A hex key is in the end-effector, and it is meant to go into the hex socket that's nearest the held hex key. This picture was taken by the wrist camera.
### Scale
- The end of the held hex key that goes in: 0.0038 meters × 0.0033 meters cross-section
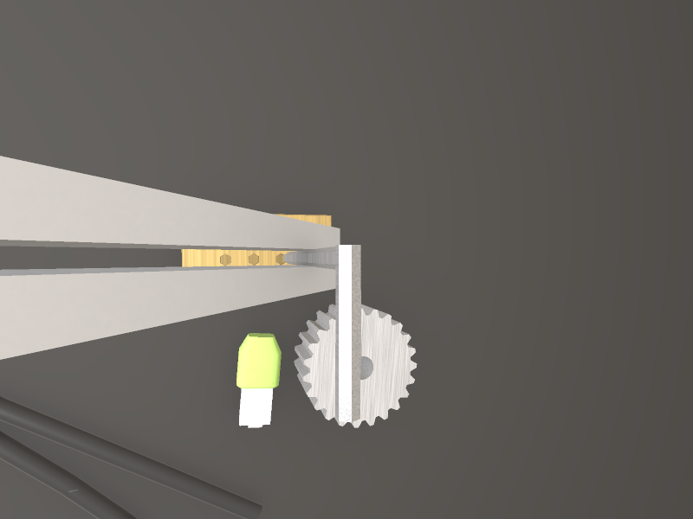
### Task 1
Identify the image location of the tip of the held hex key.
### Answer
(289, 258)
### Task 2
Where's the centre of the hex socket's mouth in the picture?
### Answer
(280, 259)
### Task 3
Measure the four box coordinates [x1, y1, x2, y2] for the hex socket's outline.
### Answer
[275, 253, 286, 264]
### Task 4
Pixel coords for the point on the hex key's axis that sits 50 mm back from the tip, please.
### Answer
(322, 258)
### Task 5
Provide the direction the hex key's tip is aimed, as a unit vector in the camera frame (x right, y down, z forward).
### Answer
[-0.27, 0.00, 0.96]
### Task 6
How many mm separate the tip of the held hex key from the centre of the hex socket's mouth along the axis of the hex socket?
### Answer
Hard to tell from nearly end-on: about 22 to 38 mm. A look from the side would settle it.
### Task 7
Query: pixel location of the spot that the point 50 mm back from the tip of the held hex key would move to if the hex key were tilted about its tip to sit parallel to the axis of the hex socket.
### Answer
(323, 259)
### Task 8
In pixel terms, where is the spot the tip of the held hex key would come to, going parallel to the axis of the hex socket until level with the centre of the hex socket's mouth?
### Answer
(278, 257)
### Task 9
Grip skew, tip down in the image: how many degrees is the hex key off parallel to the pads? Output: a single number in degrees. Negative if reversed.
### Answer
0.0
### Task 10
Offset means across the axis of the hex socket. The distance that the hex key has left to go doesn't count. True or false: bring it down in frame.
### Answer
True
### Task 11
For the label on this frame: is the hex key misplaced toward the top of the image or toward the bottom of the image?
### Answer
Top
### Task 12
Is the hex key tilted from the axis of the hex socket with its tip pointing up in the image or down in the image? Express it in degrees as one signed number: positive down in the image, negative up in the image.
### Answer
+0.3
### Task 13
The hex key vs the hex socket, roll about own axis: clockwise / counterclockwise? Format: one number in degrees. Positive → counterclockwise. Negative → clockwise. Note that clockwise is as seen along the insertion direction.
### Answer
-0.6
